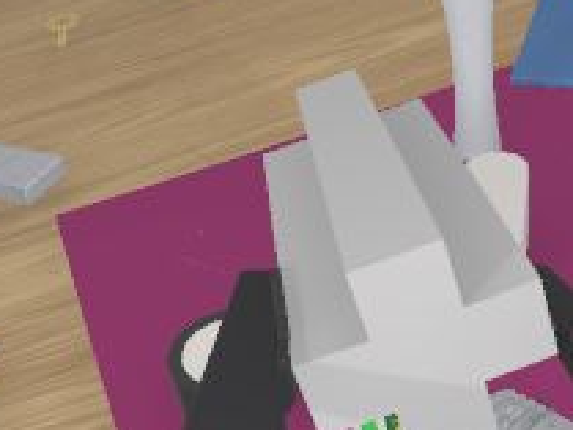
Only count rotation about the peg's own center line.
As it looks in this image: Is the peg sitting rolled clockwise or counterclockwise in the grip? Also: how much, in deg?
counterclockwise, 21°
